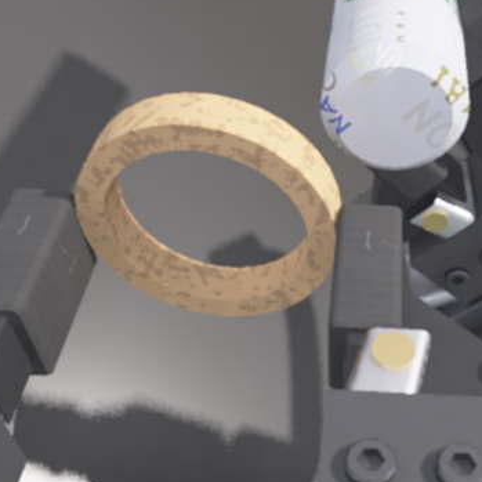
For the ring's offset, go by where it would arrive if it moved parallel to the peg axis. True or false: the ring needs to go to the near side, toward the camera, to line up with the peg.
True

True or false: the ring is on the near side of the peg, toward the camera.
False

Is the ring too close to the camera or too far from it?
Too far

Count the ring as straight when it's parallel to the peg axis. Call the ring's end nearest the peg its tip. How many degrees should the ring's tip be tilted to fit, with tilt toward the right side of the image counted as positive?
-2°

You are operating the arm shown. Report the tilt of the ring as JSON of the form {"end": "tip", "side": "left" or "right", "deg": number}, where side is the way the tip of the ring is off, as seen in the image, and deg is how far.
{"end": "tip", "side": "right", "deg": 2}

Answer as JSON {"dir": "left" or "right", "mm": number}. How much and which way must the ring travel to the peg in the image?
{"dir": "right", "mm": 20.7}
